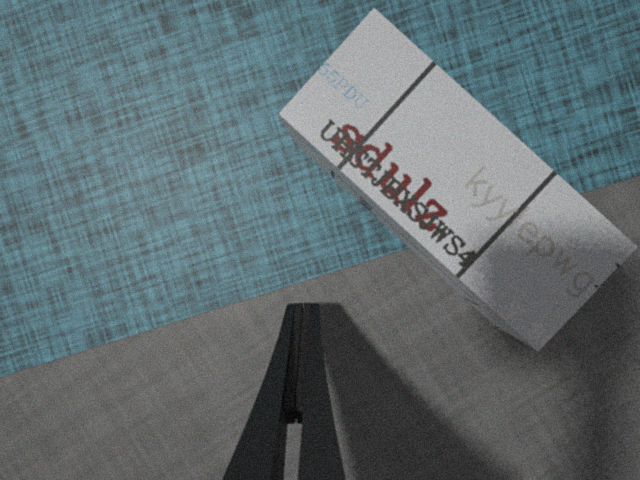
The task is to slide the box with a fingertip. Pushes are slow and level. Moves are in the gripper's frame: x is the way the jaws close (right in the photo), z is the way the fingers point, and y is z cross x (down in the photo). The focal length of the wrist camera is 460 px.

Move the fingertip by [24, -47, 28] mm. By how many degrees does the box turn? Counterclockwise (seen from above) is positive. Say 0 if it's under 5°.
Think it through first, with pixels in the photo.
The push goes from [303, 309] to [383, 114].
In the photo, it goes mostly up.
The center of mass is at [440, 186].
The push's line passes left of the center of mass.
Pushing up, left of the center of mass, turns it clockwise.
Answer: -29

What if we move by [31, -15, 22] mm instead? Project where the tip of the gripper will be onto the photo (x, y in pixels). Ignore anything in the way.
[405, 223]
